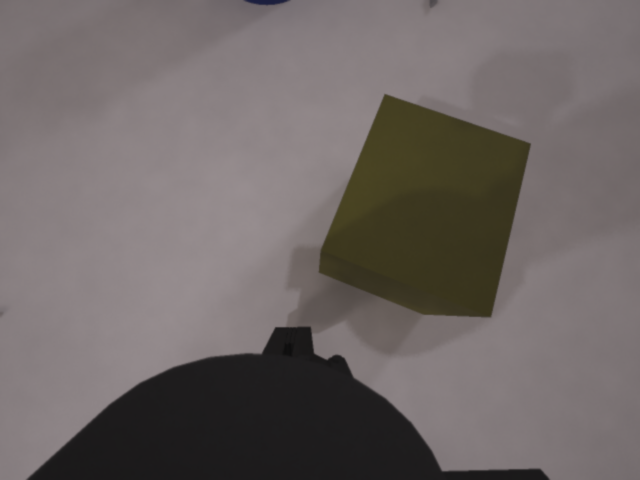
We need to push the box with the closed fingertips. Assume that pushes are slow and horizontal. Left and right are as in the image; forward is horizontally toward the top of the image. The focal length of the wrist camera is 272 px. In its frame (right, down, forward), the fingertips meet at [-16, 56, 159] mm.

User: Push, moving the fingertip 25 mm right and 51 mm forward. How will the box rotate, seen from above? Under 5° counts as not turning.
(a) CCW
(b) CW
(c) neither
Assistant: b
